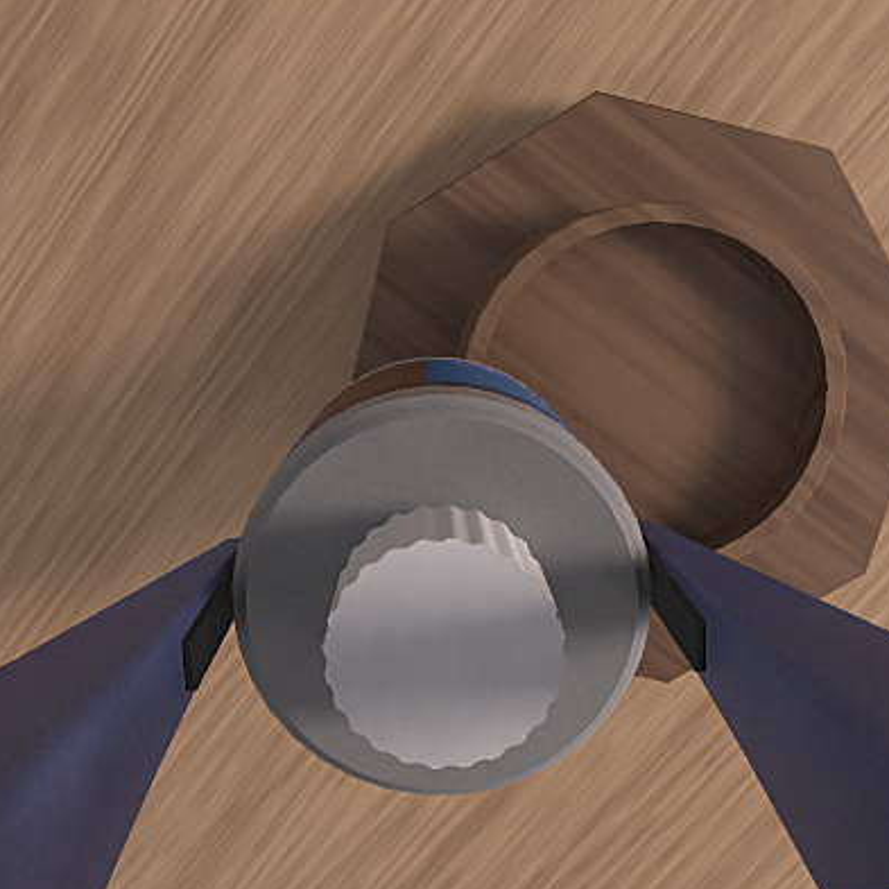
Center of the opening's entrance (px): (652, 398)
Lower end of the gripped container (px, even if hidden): (435, 499)
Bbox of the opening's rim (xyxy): [479, 222, 827, 564]
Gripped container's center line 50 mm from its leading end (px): (442, 620)
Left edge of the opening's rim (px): (479, 398)
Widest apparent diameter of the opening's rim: 353 px
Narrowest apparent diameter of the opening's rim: 335 px
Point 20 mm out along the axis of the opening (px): (689, 421)
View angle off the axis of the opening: 16.7°
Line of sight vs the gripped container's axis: 14.6°
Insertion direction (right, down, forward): [0.01, -0.17, 0.99]
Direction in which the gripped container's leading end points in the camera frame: [0.01, -0.15, 0.99]
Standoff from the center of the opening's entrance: 0 mm
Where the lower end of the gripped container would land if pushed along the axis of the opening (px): (435, 499)

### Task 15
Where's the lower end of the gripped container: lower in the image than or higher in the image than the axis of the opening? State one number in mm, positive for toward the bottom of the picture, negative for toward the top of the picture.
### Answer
16

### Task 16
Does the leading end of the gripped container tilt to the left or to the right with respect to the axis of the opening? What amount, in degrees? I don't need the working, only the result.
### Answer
Left, 0.2°
